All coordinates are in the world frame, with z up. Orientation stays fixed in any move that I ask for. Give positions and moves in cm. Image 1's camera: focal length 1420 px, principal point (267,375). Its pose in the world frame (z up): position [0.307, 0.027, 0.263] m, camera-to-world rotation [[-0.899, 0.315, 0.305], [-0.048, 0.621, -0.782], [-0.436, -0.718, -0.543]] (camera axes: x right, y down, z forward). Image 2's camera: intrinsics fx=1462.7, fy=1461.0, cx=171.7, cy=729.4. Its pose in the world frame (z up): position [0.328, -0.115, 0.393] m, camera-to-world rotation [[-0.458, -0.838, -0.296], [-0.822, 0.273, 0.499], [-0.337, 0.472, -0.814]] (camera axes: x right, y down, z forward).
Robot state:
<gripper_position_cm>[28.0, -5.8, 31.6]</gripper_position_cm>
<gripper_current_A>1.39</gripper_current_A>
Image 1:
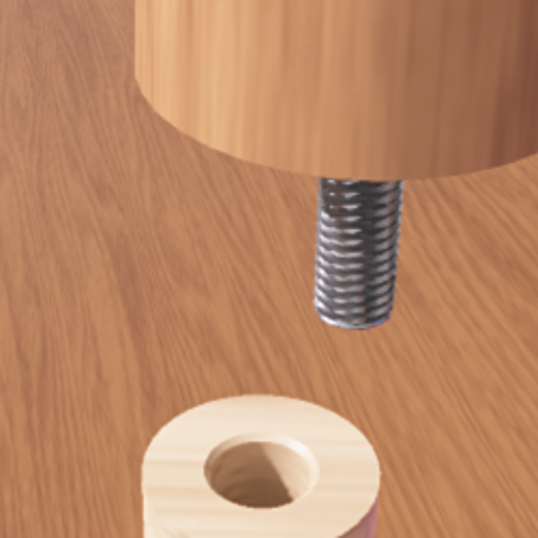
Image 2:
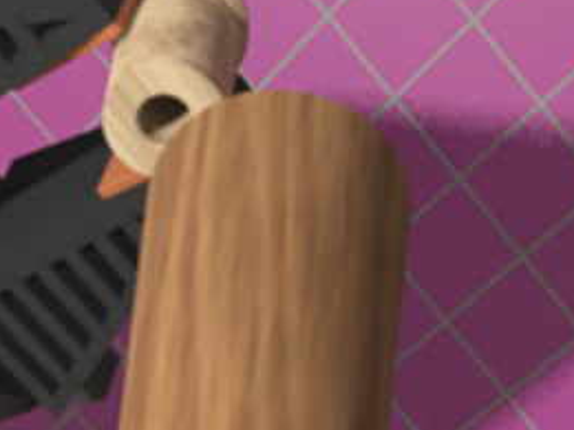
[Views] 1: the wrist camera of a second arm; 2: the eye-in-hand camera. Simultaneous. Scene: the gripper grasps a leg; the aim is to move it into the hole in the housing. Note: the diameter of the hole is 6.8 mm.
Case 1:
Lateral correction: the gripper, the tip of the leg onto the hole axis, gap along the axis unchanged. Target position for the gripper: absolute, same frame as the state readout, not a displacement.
[28.5, -4.3, 31.9]
